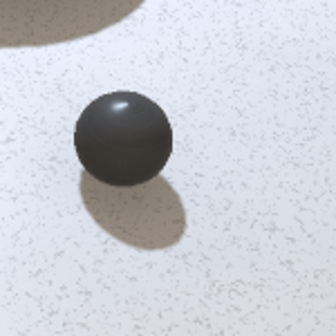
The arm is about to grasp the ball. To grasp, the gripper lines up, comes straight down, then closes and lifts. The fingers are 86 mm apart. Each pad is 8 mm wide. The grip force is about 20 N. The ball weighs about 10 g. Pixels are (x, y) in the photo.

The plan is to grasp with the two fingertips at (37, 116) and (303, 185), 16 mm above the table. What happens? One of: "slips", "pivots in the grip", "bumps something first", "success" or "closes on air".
success
